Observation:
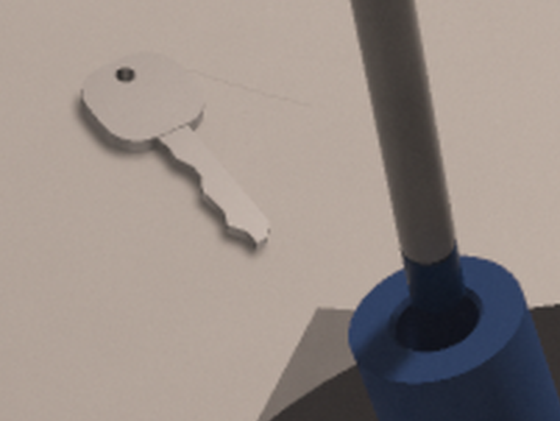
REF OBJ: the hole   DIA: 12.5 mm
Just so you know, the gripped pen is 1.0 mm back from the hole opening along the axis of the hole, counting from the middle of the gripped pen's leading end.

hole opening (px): (435, 317)
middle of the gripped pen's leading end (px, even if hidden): (437, 293)
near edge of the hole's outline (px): (445, 345)
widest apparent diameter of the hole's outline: 86 px
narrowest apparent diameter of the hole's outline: 57 px
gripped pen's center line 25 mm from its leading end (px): (419, 196)
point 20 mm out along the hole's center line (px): (399, 217)
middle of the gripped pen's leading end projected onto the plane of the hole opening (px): (439, 298)

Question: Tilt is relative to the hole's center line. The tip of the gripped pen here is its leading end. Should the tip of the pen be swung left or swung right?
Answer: It should be swung right.

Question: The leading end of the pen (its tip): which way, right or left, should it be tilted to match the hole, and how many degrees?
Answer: Right, 5°

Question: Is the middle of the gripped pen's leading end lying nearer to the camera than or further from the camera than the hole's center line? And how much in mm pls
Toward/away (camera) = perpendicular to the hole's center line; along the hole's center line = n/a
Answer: 3.7 mm further

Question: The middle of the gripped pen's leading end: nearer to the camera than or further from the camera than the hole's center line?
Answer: further

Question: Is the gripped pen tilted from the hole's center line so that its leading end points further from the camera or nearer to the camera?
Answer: further

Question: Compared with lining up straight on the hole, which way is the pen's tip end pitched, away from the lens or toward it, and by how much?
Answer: Away from the lens, 16°

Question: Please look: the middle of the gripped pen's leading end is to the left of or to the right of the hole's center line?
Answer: right

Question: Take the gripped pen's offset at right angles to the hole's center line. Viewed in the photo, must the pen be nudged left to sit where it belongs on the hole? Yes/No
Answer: Yes
